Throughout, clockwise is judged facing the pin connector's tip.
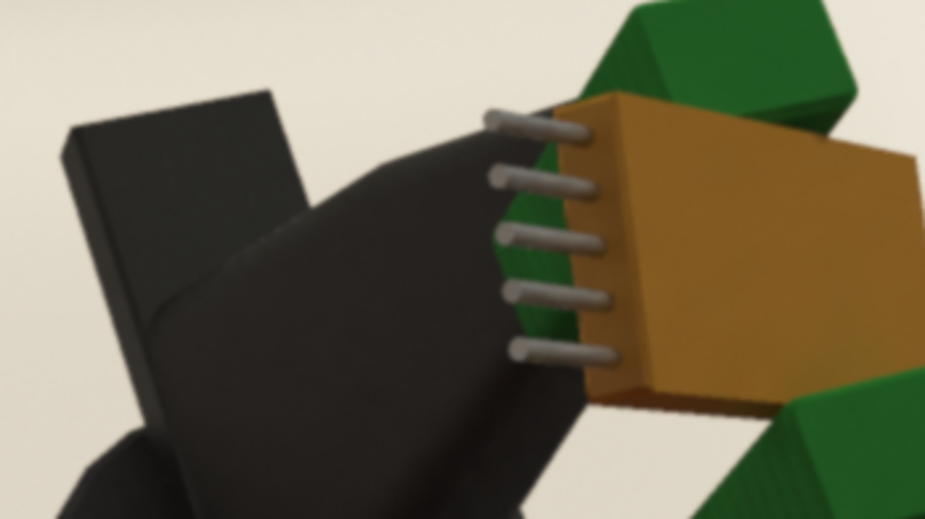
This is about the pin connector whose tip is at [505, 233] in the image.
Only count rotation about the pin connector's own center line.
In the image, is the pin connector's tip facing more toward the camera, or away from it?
toward
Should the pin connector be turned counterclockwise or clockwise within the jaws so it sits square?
counterclockwise
